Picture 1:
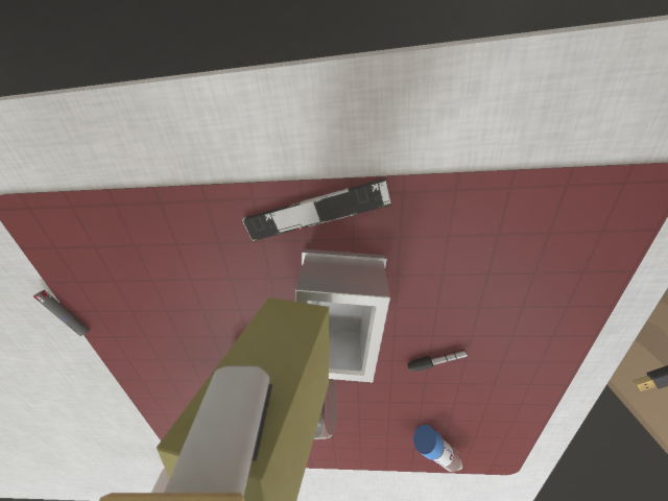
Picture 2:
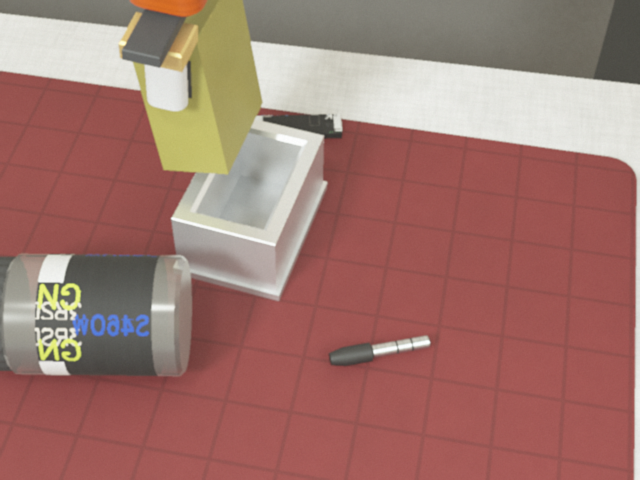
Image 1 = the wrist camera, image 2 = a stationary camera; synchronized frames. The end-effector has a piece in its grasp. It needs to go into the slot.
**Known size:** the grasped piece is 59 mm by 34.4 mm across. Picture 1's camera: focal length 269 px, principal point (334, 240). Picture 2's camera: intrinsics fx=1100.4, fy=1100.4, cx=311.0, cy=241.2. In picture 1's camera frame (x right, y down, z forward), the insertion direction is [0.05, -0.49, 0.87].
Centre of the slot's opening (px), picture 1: (338, 341)
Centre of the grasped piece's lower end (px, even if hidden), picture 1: (300, 342)
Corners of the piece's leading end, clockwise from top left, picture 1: (270, 297), (328, 306), (328, 383), (277, 372)
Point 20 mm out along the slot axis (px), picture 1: (337, 369)
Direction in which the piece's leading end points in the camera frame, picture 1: [0.22, -0.39, 0.89]
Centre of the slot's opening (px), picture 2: (250, 175)
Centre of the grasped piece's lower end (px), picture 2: (214, 136)
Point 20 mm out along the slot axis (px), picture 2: (248, 147)
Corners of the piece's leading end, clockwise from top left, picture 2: (203, 100), (261, 103), (227, 174), (165, 170)
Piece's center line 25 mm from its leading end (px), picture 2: (205, 96)
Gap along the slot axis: 11.6 mm
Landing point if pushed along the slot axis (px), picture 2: (216, 151)
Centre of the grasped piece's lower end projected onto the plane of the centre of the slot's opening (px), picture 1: (303, 327)

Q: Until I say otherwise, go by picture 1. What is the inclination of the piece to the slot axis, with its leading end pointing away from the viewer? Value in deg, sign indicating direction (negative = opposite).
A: 4

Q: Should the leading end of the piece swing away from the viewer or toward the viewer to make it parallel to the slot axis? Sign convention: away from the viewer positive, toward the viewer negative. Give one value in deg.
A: -4

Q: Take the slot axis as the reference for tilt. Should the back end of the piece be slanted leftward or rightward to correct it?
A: It should be slanted rightward.

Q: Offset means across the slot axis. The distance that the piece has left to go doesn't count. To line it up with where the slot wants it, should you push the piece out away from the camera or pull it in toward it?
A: Push out

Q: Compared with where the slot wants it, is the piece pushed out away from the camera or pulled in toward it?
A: Pulled in

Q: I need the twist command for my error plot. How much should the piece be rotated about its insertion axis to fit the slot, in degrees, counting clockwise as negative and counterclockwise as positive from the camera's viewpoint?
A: -3°

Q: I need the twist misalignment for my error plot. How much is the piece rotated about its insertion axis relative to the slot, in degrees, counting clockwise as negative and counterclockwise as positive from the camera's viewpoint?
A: 3°

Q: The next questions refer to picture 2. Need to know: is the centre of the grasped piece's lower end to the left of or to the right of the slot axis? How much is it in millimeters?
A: 16.6 mm left

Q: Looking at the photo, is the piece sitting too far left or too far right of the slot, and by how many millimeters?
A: Too far left, 16.6 mm

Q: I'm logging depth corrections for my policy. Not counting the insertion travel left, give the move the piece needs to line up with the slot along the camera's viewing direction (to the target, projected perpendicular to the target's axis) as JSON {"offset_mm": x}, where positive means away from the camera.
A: {"offset_mm": -18.2}
